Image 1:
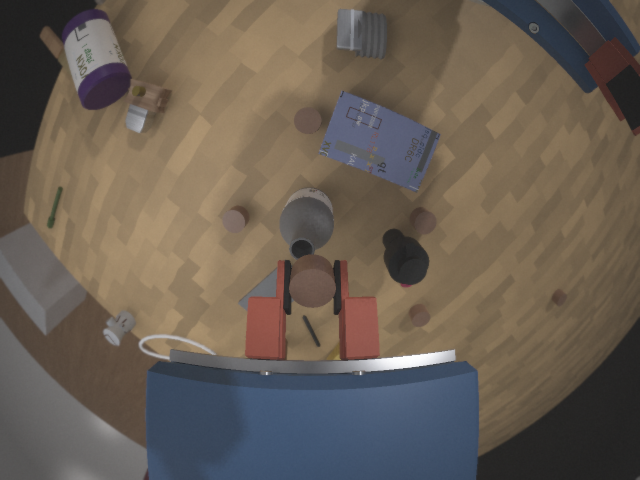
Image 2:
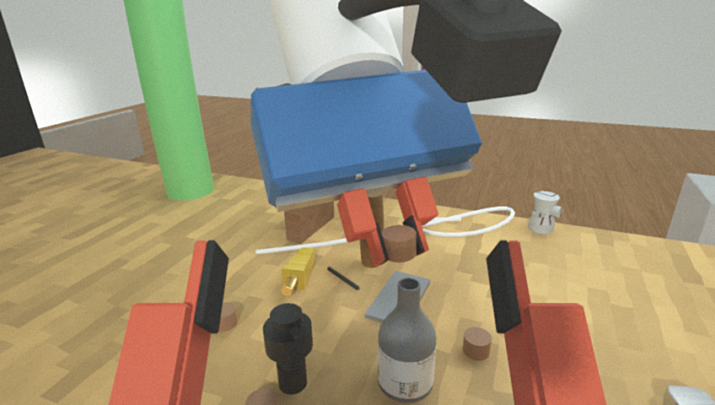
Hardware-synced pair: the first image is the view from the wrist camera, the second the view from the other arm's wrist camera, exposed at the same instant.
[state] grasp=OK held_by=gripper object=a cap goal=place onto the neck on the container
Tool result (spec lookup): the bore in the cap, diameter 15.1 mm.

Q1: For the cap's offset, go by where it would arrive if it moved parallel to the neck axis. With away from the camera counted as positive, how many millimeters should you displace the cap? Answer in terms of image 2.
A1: 1 mm
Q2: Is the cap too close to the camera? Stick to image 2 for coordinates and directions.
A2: Yes.
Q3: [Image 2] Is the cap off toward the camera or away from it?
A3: toward
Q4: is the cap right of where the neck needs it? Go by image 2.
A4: no
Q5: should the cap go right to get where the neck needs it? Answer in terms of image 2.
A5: yes
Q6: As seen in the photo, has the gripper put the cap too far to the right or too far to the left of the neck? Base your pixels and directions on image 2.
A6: It has put it too far to the left.
